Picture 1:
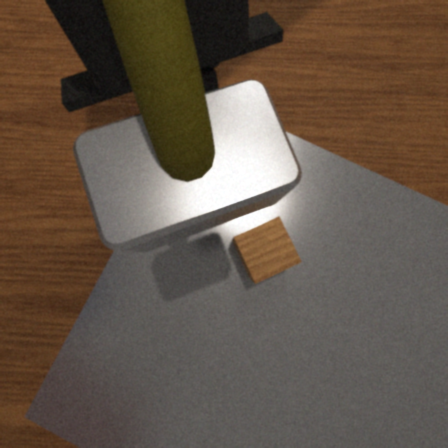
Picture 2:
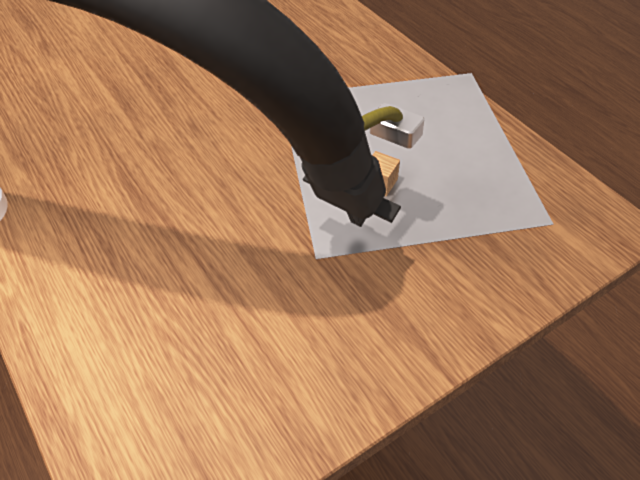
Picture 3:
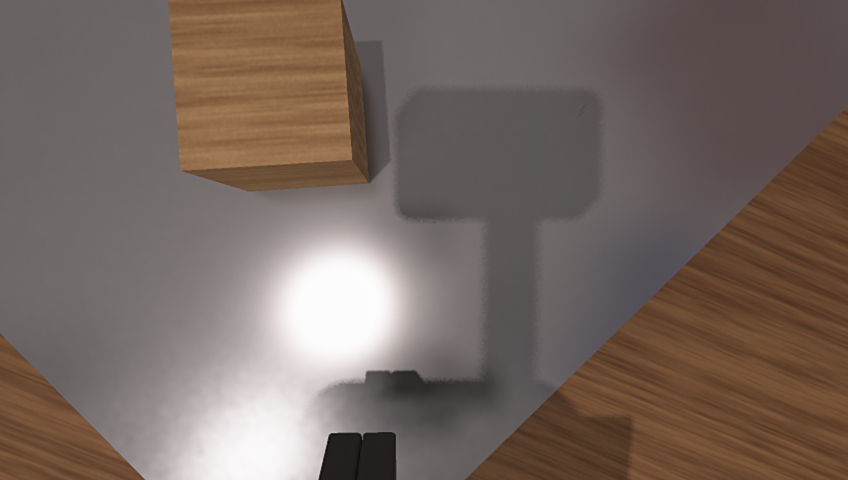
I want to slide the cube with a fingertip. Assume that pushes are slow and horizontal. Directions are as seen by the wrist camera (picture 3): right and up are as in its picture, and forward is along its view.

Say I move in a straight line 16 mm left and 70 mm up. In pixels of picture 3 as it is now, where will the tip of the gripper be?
(290, 151)

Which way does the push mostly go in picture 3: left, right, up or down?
up

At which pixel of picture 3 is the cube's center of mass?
(286, 108)

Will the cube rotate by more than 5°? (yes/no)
no
